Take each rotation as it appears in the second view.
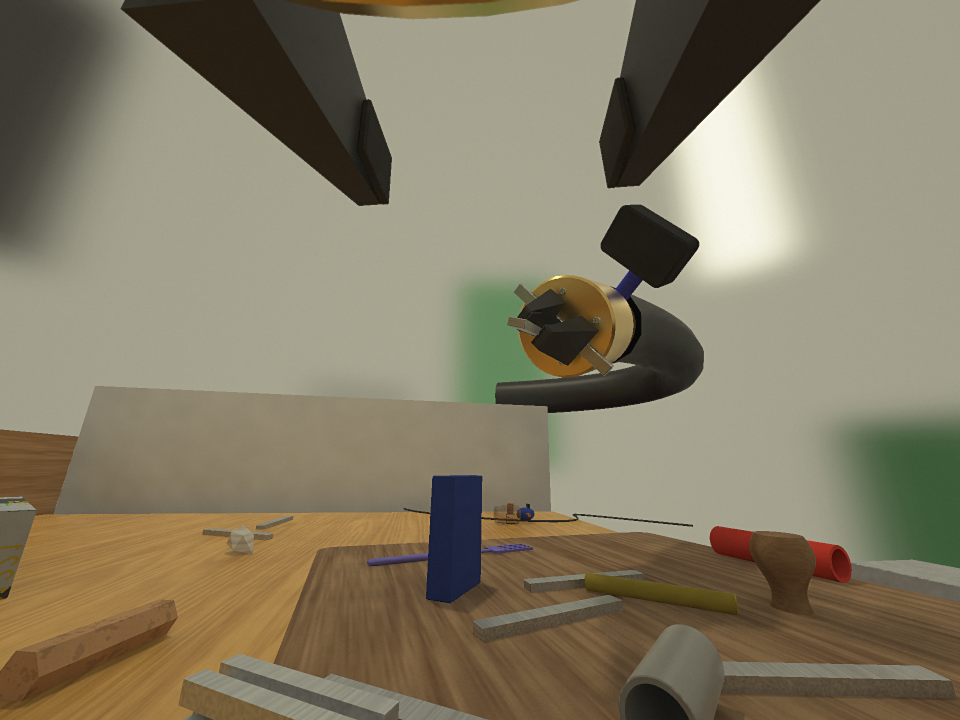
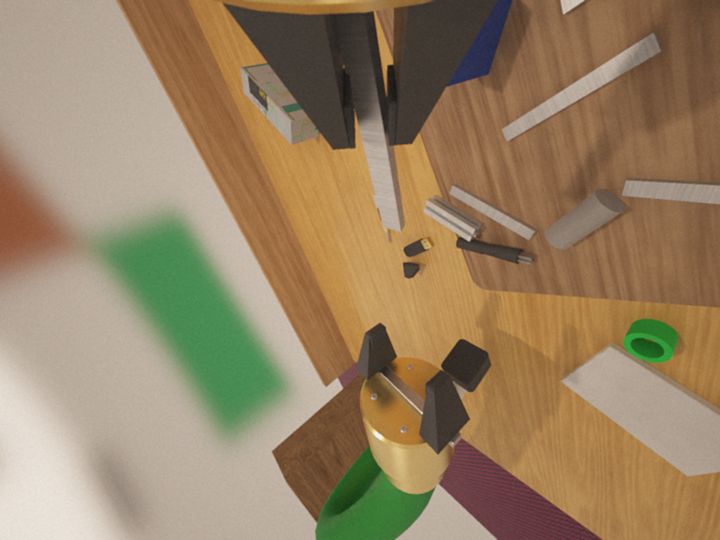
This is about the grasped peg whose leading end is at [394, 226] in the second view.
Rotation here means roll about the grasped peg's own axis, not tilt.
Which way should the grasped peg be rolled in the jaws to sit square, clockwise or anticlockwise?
Anticlockwise

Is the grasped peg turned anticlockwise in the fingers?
No
